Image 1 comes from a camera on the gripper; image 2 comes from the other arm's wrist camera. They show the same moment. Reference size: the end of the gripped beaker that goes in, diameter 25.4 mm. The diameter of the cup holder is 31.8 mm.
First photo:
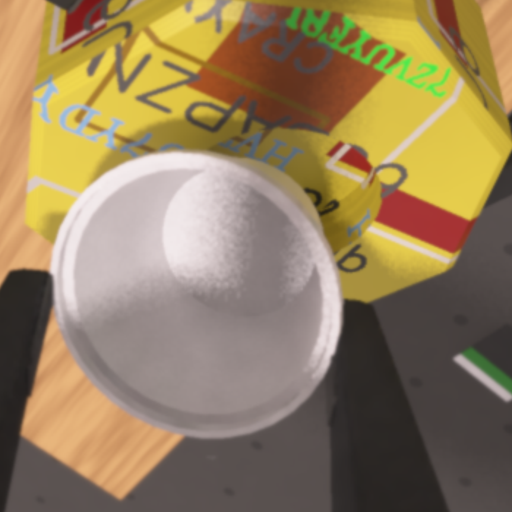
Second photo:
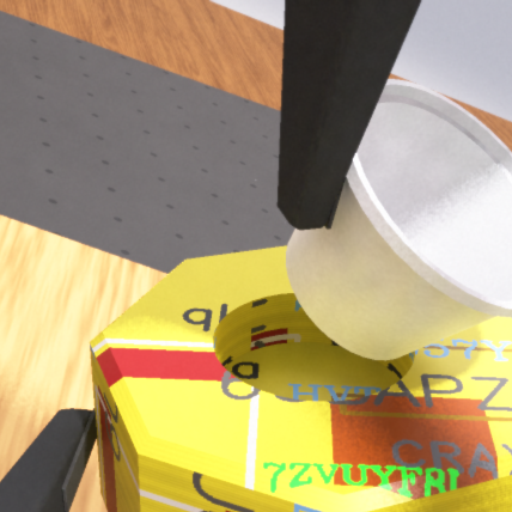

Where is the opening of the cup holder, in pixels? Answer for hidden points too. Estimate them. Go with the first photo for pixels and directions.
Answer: [277, 201]
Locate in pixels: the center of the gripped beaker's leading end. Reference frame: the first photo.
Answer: [239, 240]
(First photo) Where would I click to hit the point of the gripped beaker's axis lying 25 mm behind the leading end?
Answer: [189, 299]
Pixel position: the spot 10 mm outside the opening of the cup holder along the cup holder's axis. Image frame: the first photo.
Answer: [280, 252]
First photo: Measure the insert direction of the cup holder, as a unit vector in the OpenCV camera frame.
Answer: [0.02, -0.74, 0.67]
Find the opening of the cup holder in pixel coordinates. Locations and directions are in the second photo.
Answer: [314, 342]
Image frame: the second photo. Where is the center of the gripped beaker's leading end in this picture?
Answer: [354, 289]
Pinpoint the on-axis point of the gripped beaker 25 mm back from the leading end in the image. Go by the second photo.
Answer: [461, 190]
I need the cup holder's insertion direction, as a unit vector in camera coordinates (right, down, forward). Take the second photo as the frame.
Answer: [-0.07, 0.84, 0.54]
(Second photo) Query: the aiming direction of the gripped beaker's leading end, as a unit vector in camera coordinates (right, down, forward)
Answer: [-0.57, 0.50, 0.65]
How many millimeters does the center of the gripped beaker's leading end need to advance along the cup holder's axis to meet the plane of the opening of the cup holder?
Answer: 8.6 mm
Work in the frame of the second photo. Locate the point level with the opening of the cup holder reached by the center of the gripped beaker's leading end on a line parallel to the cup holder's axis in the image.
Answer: [350, 336]
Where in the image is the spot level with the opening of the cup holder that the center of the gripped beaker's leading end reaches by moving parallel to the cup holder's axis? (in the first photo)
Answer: [238, 196]
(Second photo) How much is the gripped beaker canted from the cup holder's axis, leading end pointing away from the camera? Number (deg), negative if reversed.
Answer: +17
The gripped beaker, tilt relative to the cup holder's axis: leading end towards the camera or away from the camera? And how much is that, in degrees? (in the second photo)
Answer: away, 17 degrees
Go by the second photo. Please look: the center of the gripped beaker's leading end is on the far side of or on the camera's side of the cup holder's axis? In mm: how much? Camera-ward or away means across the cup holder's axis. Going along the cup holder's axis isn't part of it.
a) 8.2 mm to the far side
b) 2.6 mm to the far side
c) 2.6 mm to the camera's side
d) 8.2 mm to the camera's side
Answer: b
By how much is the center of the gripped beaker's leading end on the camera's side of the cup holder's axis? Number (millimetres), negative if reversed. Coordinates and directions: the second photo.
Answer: -2.6
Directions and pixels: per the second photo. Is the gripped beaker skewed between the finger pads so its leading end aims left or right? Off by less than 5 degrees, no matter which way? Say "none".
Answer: left
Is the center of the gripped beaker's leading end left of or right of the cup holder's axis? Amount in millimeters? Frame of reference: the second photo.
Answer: right, 5.5 mm
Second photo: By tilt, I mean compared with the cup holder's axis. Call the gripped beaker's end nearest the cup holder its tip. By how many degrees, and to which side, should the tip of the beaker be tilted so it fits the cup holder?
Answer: 32° to the right
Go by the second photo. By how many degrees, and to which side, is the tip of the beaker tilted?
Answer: 32° to the left
